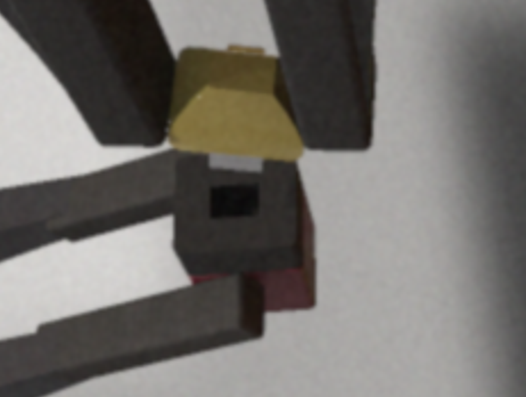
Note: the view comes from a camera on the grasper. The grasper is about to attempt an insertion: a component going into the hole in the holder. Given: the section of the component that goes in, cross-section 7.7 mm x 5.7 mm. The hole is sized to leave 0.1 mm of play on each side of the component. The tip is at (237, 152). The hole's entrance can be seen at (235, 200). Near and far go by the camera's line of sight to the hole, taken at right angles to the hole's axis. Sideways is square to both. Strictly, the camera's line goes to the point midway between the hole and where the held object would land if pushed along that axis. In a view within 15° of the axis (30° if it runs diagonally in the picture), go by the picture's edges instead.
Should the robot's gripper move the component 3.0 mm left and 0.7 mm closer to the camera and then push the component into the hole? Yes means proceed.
No. Tilt the component's tail end 7° left and 14° farther from the camera, pivoting on its tip. Turn it 5° counterclockwise, as seen from its tail end. Then make that move, and guide it straight in.

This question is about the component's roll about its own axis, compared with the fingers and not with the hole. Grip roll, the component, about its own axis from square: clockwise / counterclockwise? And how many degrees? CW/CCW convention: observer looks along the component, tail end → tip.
1° clockwise
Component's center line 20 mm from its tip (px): (240, 107)
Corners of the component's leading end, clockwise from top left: (213, 132), (264, 137), (260, 172), (209, 167)
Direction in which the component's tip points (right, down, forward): [-0.24, 0.30, 0.92]
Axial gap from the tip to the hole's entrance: 13.2 mm
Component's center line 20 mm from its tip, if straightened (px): (212, 84)
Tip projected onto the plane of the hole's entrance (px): (251, 190)
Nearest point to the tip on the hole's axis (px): (220, 162)
